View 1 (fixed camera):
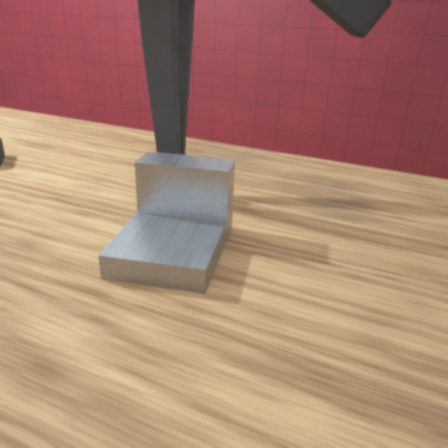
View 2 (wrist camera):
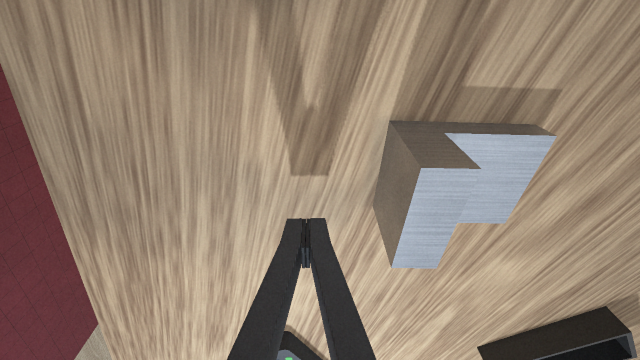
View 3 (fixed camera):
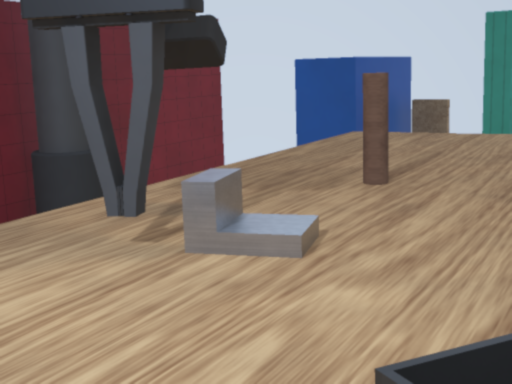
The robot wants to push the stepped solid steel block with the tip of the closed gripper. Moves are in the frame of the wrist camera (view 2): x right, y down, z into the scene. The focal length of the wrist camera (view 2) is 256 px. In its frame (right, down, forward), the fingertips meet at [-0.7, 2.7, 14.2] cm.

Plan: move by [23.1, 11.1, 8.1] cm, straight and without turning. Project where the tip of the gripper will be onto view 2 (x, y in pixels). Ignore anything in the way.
[577, 338]

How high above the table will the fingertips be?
2.4 cm

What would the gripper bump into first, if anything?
Nothing
